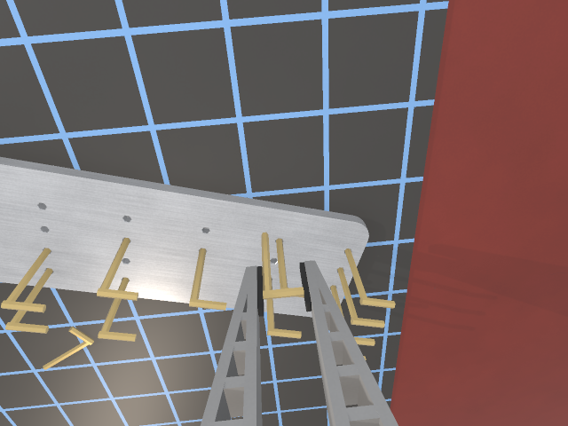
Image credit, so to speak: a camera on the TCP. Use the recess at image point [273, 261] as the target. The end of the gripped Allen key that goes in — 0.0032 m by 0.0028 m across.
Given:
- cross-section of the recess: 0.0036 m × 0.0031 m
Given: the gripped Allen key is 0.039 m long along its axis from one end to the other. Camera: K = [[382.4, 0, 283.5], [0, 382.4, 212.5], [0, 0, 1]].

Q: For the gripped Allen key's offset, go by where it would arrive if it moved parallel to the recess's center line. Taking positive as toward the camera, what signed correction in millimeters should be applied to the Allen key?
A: -21.9 mm
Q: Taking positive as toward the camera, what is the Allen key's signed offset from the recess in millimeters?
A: +21.9 mm
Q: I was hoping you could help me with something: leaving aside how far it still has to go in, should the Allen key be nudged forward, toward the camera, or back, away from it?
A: back
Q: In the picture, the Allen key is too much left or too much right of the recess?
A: Too much left
